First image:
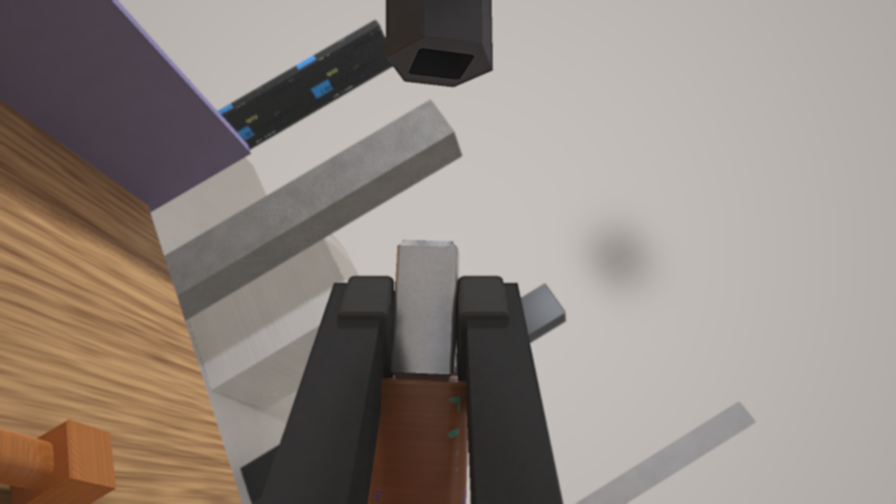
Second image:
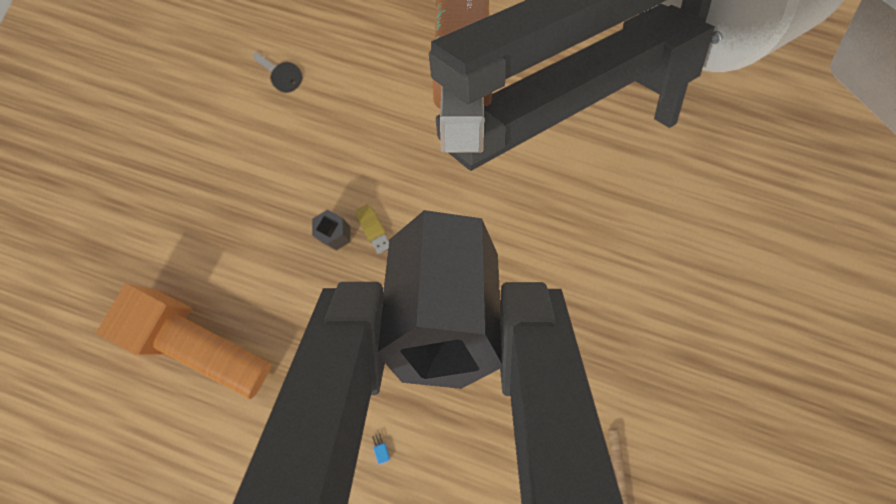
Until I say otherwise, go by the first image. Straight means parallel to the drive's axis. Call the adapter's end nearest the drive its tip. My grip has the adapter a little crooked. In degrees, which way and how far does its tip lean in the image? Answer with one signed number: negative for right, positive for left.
-2.6°

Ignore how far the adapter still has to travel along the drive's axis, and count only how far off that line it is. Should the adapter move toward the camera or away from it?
toward

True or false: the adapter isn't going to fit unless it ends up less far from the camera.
True
